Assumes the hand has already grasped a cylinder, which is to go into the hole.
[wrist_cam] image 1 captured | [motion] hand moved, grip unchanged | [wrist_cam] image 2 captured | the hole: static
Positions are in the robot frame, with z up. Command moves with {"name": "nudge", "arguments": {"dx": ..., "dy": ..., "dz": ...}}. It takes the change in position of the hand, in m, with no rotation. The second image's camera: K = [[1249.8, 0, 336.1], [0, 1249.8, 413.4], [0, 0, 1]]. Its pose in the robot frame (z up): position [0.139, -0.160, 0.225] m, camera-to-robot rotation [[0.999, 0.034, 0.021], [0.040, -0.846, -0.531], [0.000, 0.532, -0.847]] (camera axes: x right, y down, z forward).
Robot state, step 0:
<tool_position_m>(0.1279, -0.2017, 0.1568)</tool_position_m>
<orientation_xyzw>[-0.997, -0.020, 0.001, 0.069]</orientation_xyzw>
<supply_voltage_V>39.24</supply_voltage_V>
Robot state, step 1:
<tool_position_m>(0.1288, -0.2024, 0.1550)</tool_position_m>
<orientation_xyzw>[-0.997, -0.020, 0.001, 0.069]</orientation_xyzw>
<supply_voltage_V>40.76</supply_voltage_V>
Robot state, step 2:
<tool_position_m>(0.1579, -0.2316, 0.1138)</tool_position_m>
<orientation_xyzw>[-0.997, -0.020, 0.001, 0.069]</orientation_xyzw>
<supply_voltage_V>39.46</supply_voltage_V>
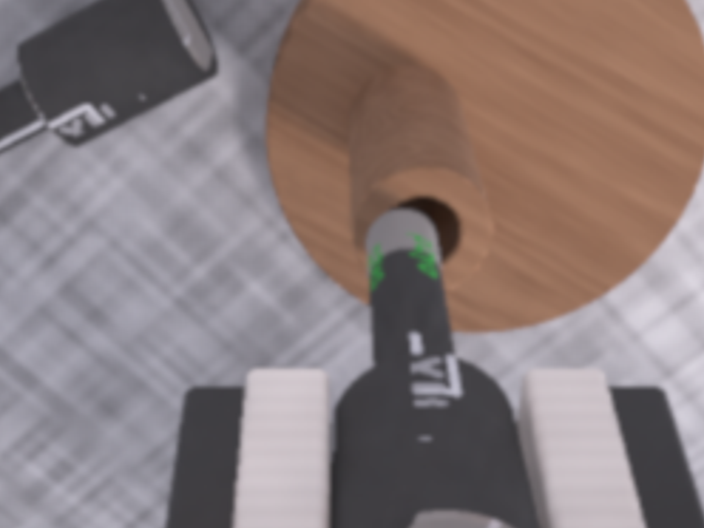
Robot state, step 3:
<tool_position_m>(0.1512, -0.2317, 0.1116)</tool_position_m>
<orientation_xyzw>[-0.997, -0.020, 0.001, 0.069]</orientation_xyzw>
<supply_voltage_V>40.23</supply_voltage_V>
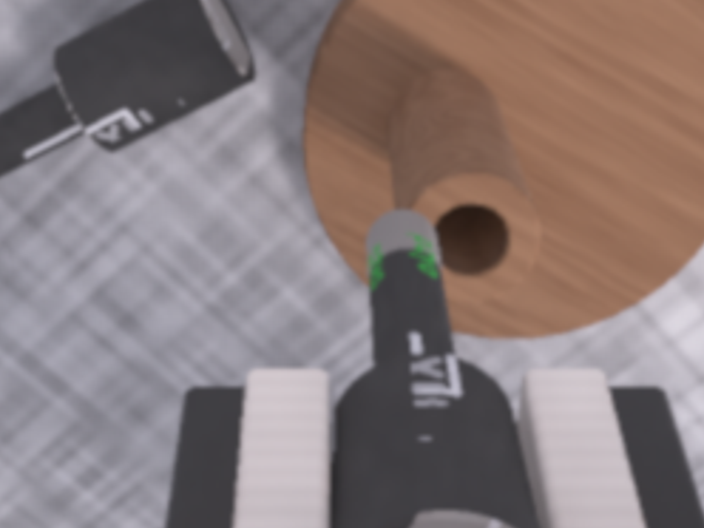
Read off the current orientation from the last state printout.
[-0.997, -0.020, 0.001, 0.069]

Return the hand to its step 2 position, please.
{"name": "nudge", "arguments": {"dx": 0.0067, "dy": 0.0001, "dz": 0.0022}}
